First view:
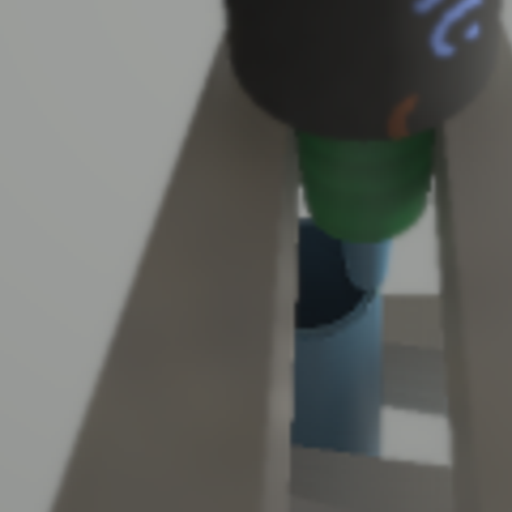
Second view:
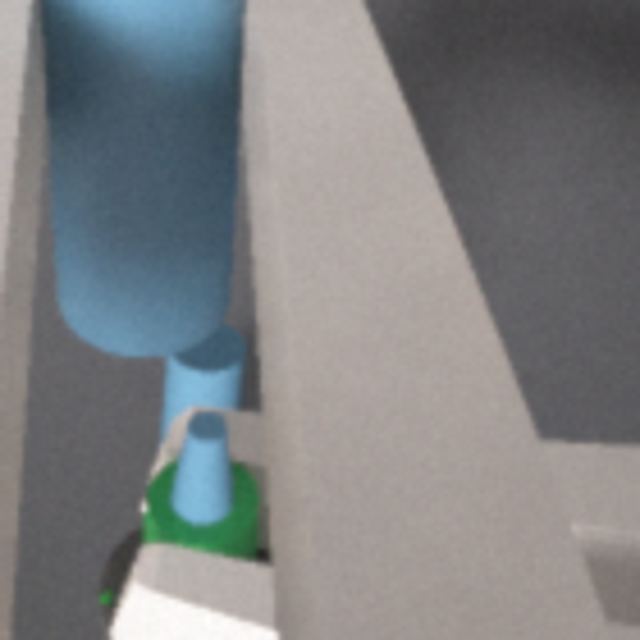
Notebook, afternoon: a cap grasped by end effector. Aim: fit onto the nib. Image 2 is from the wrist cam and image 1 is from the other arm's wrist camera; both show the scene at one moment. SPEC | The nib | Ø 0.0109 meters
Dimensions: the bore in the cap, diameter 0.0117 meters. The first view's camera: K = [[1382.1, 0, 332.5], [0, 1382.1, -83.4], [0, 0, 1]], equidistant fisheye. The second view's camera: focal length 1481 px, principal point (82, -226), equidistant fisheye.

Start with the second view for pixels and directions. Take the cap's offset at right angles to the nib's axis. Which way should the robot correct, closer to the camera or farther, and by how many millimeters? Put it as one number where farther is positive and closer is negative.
-7 mm

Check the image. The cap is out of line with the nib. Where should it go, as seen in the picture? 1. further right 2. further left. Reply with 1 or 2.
1

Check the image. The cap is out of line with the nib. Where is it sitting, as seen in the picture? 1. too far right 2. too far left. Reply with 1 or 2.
2

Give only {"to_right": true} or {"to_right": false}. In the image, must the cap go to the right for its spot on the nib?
{"to_right": true}
